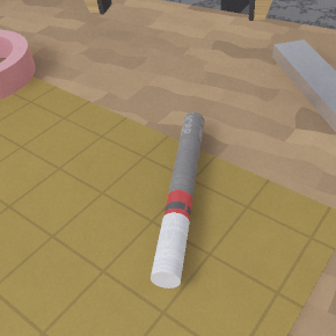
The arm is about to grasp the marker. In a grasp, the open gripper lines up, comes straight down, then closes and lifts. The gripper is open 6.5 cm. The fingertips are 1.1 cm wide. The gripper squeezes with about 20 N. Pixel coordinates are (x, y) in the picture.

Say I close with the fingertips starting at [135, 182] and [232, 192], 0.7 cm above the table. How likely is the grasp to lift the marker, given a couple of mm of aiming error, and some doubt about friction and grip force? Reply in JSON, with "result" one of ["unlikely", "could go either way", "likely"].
{"result": "likely"}
